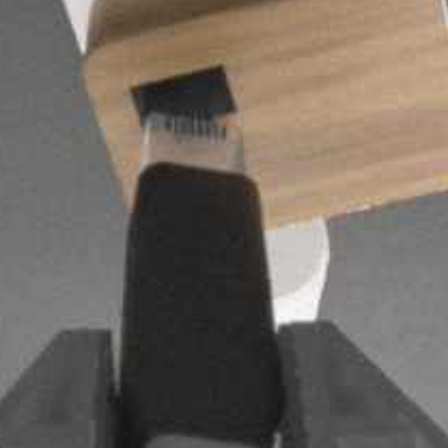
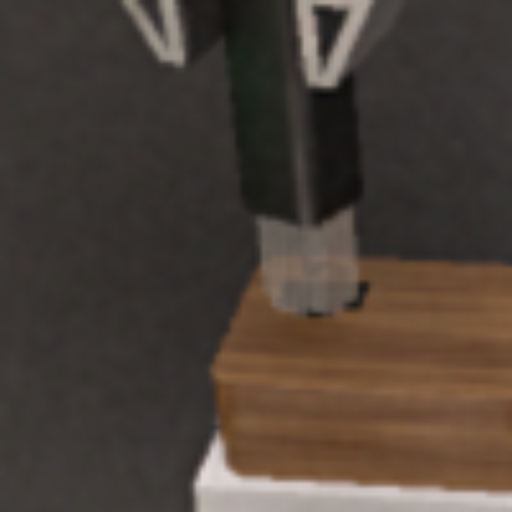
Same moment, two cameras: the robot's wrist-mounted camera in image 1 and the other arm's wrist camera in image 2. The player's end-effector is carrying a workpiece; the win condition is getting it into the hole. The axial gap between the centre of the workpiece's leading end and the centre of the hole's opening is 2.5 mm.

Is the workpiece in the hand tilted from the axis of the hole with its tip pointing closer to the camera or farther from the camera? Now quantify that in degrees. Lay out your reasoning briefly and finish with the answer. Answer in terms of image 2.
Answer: Tip at [312, 296]
30 mm back along its center line: [294, 103]
If it were straight, that would be at [294, 107]
The difference has a component of 4.2 px farther from the camera
At about 3.49 px/mm, that's 4.2 / 3.49 = 1.2 mm
Its rear end leans asin(1.2 / 30) = 2° that way, so its tip points closer to the camera
So: 2° closer
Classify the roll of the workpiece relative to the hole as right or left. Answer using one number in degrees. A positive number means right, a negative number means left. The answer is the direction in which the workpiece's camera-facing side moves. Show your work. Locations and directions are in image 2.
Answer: Across its tip, its midline runs from [280, 285] to [344, 307]
Matched to the hole, that would run from [271, 294] to [352, 298]
So it's rolled about 26° left
So: -26
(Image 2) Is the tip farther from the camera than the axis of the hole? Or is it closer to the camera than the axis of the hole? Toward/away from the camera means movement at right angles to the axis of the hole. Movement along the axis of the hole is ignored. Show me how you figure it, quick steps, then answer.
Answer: Image 2: tip at [312, 296], hole at [323, 293]
Image 1: tip at [190, 141], hole at [183, 99]
Let g be the gap along the axis, d the offset away from image 2's camera, and s the offset to the right in image 2
s ≈ -1.6 mm
In image 2 it looks -0.3 mm out along the axis: 0.84 g + 0.54 d = -0.3
In image 1 it looks 5.1 mm out along the axis: 0.52 g - 0.75 d - 0.41 s = 5.1
Solving: g = 2.4 mm, d = -4.3 mm
So: Closer
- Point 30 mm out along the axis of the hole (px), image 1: [191, 257]
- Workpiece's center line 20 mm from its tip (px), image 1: [193, 240]
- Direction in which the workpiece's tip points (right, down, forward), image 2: [0.01, 0.88, 0.48]
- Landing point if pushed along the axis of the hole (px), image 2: [313, 311]
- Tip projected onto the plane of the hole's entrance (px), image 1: [190, 130]
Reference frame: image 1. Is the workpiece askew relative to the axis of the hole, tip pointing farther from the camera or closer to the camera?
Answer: Farther
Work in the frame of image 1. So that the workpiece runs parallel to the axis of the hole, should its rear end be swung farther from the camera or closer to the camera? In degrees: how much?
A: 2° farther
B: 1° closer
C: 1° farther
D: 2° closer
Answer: A
